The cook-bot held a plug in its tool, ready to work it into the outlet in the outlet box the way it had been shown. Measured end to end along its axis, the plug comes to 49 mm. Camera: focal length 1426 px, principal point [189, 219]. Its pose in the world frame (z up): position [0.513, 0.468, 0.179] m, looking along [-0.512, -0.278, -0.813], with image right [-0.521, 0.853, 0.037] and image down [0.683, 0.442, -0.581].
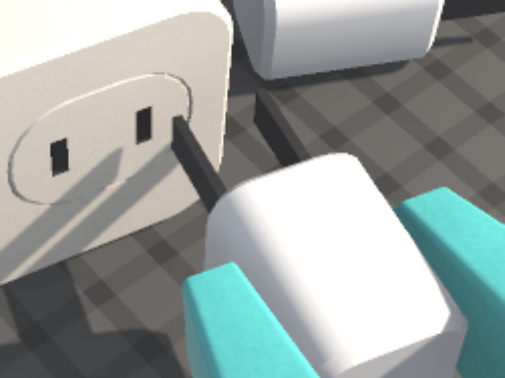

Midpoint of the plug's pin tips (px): [217, 116]
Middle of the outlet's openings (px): [102, 141]
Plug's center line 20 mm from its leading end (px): [281, 220]
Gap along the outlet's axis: 3 mm
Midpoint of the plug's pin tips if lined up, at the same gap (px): [111, 156]
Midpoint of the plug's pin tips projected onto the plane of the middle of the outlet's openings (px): [207, 102]
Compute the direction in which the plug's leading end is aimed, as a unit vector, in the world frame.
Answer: [-0.57, -0.82, -0.05]
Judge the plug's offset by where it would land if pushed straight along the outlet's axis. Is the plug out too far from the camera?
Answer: Yes
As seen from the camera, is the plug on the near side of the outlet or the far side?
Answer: far
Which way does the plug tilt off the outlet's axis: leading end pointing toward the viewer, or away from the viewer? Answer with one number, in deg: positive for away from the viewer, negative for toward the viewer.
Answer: 4
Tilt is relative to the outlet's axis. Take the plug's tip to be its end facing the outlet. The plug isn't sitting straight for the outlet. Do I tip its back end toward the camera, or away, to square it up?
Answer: Away
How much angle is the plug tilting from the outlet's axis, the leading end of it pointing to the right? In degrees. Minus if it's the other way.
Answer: 2
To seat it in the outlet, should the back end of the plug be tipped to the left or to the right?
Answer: right
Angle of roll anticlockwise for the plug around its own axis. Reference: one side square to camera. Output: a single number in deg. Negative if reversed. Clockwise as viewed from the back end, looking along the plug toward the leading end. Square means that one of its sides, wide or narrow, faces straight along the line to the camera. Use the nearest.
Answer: -23
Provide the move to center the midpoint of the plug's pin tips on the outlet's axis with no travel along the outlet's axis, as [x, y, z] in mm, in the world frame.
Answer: [14.0, -8.4, 0.2]
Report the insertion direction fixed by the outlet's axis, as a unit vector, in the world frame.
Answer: [-0.52, -0.86, 0.00]
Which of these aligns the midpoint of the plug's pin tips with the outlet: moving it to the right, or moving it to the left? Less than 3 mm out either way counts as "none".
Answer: Left
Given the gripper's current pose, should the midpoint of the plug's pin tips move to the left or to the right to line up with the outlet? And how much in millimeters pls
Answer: 15 mm left
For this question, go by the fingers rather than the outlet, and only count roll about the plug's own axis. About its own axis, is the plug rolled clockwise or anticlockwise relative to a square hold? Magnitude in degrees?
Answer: 0°
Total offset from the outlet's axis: 16 mm
